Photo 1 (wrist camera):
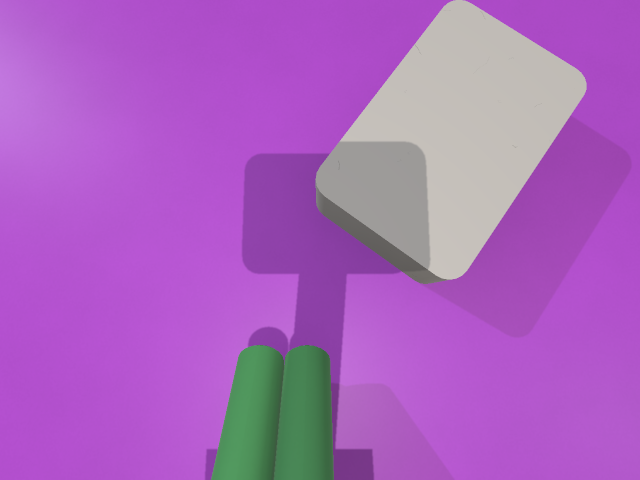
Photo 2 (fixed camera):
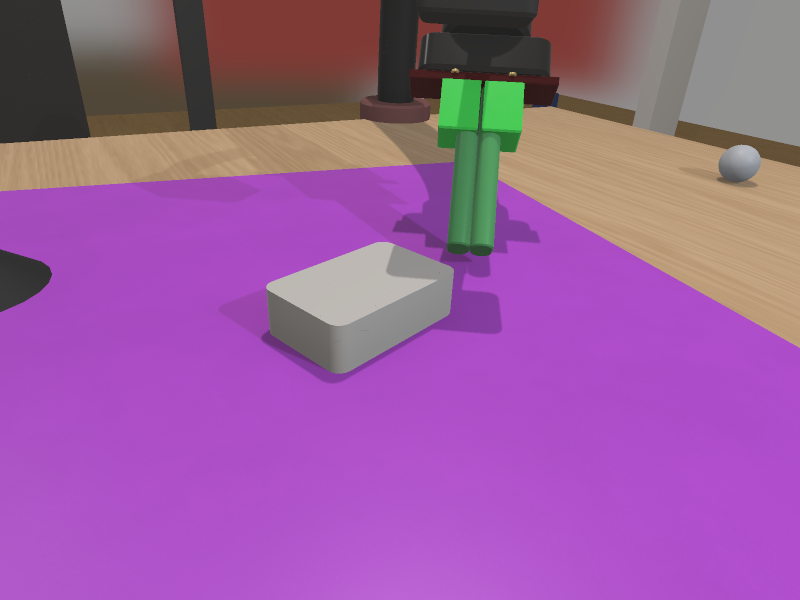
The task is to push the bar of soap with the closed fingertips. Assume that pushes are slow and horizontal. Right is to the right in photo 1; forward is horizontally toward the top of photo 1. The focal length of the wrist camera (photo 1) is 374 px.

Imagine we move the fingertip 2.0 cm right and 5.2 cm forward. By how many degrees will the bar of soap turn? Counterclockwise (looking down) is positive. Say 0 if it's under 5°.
-8

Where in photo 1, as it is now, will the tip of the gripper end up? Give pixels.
(351, 192)
